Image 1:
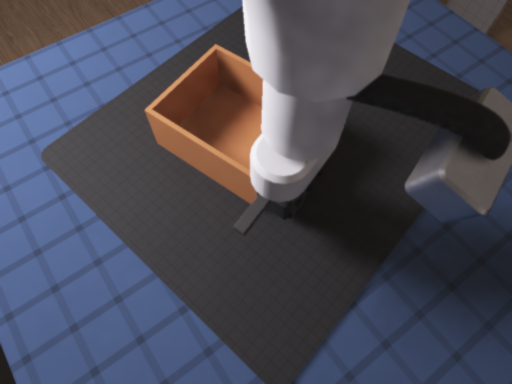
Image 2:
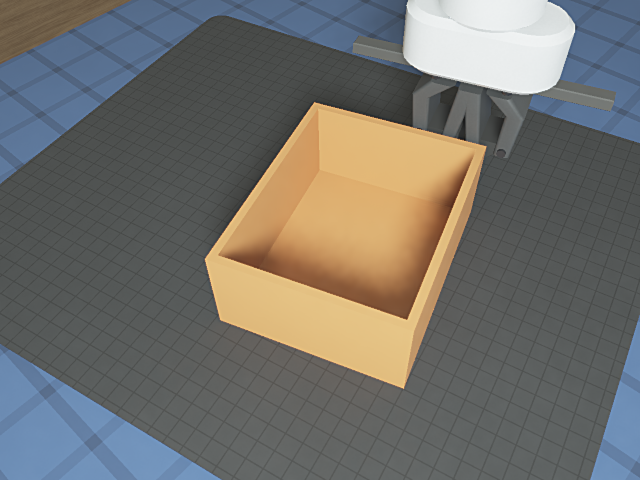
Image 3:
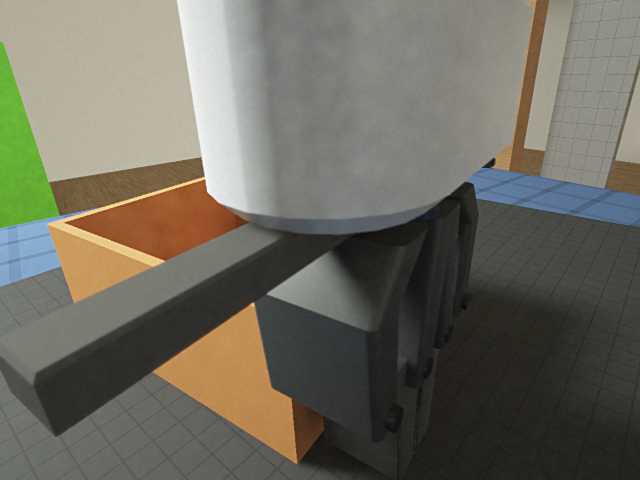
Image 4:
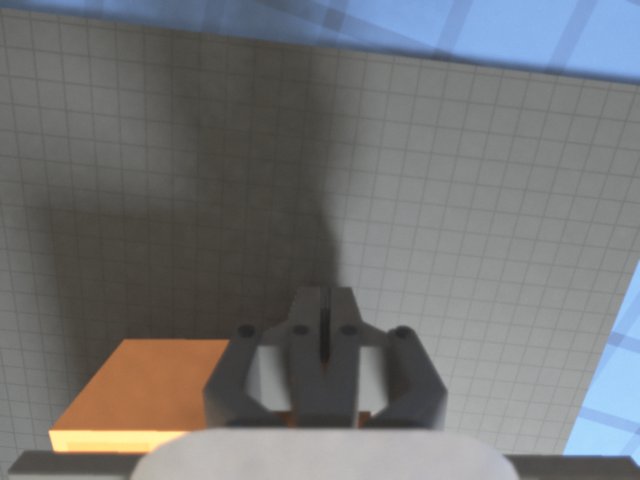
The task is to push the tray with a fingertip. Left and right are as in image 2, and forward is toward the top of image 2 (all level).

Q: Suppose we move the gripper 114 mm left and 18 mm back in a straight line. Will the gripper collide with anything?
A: Yes.
